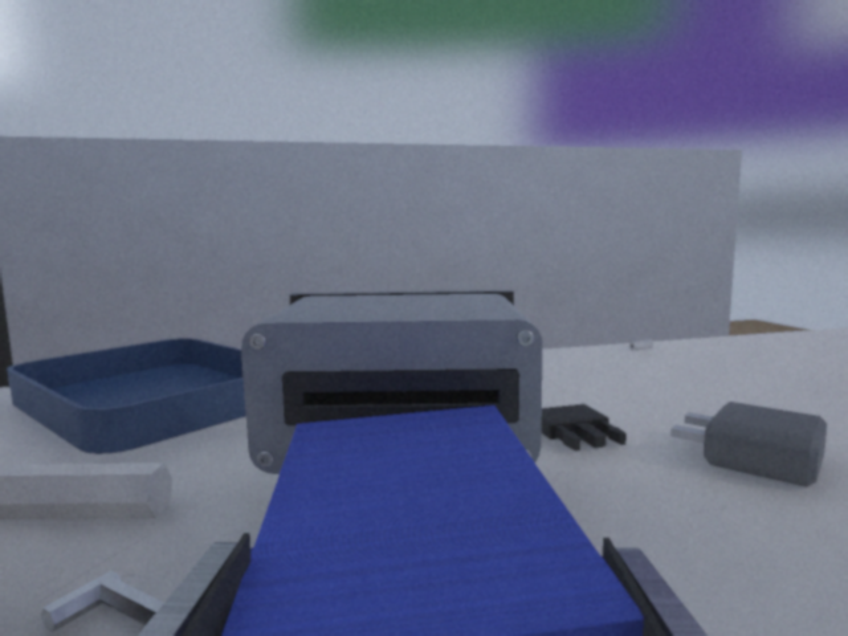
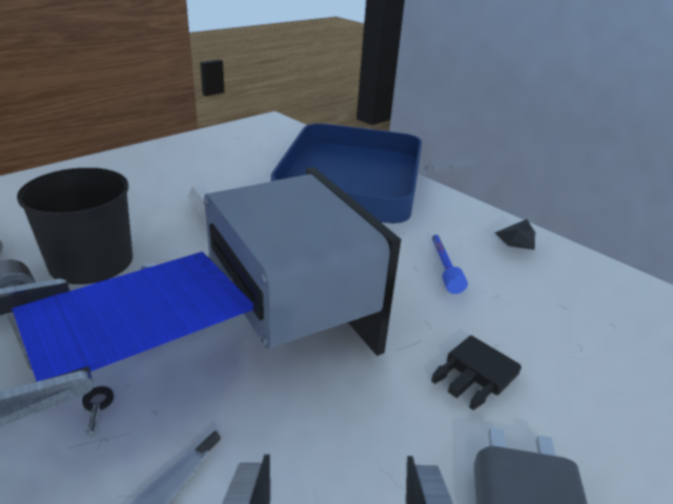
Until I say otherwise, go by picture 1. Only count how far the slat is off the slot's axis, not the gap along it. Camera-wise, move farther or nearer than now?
Nearer
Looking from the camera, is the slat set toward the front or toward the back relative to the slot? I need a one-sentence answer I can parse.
It is set toward the back.
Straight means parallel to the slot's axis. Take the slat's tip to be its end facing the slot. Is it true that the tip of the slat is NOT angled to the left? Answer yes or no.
no
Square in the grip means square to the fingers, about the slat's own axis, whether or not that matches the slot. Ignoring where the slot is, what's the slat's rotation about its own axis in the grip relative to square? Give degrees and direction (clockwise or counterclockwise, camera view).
4° counterclockwise
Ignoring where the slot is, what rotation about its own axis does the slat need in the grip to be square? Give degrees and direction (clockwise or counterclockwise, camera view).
4° clockwise
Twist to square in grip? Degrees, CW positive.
+4°
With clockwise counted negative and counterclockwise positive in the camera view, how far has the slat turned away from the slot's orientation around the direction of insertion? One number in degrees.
+3°
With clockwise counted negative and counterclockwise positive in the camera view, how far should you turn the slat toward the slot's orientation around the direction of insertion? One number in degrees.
-3°
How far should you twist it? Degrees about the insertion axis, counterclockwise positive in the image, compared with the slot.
-3
